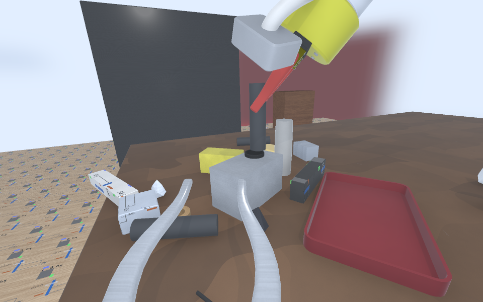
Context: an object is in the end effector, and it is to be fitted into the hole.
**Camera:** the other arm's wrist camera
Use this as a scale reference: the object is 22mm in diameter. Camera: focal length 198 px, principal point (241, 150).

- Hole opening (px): (254, 152)
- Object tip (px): (257, 148)
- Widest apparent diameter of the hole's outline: 17 px
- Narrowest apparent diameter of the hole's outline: 6 px
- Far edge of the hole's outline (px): (254, 149)
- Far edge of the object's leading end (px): (257, 146)
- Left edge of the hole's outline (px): (245, 152)
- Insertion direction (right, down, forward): [0.03, 0.95, 0.32]
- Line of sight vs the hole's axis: 71°
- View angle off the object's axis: 72°
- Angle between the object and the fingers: 37°
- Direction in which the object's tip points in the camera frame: [0.03, 0.95, 0.32]
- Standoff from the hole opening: 6.3 mm
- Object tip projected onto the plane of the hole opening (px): (257, 153)
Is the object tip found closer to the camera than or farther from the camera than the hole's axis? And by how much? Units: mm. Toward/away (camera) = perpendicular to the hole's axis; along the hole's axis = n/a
Unclear from this view: probably between 13.0 mm closer and 6.0 mm farther. I'd look again from closer, or from another side.
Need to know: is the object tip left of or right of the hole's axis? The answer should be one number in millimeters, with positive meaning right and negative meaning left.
4.8
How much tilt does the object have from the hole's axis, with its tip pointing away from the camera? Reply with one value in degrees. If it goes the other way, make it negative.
0
